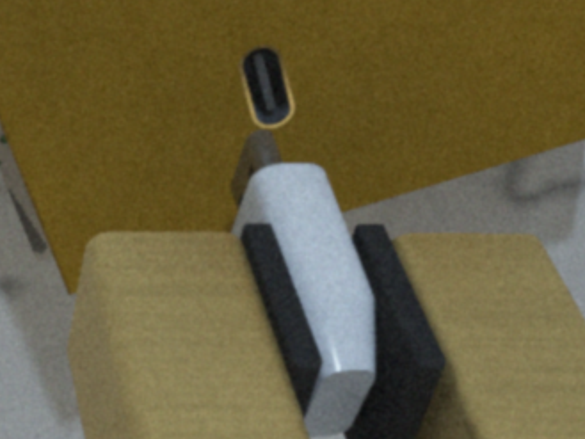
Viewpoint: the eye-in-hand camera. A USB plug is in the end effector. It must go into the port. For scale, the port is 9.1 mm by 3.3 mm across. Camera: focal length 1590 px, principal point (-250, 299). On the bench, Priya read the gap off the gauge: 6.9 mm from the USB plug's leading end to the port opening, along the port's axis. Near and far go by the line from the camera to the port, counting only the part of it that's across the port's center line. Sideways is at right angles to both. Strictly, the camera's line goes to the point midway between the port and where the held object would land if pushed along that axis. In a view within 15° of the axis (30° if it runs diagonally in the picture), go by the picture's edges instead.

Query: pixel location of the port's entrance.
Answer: (266, 86)
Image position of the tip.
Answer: (250, 160)
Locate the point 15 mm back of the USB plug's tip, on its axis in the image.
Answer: (294, 285)
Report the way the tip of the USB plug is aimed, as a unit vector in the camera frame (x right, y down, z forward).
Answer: [-0.05, -0.77, 0.64]
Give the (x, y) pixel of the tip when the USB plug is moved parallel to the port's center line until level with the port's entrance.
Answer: (234, 116)
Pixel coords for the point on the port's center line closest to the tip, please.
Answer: (284, 130)
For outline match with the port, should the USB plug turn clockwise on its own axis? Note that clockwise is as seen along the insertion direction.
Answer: No
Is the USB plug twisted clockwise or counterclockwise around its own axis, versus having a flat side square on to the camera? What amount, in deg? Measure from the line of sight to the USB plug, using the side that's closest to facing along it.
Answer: 26 deg clockwise
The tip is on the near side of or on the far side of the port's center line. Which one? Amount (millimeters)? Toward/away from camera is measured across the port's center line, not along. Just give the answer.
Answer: 2 mm to the far side
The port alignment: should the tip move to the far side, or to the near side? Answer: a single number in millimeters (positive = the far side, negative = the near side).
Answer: -2
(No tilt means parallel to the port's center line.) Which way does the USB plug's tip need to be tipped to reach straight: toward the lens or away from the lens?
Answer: Away from the lens, by 9°.
